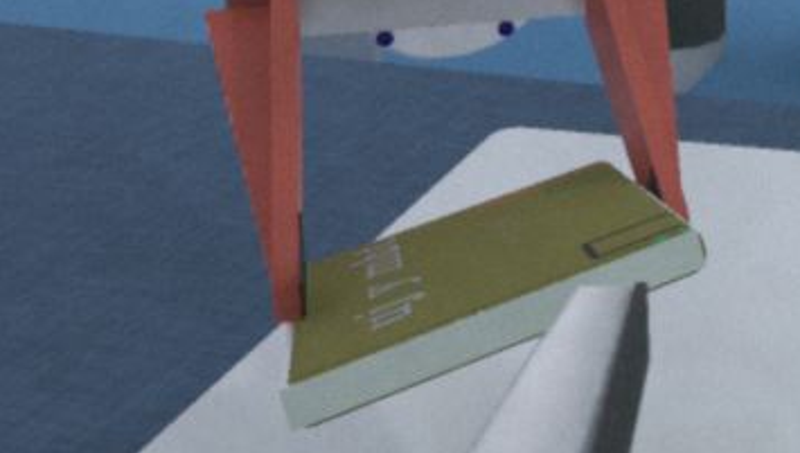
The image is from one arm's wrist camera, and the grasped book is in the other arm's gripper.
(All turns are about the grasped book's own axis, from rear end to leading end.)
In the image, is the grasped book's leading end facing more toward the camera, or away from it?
toward

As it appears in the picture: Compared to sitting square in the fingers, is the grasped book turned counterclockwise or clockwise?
counterclockwise

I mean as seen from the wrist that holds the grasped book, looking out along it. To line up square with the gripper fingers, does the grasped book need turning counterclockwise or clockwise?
counterclockwise

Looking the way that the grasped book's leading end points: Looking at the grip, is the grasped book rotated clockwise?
yes

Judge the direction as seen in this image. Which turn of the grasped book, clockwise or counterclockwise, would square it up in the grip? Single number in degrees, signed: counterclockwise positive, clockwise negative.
-13
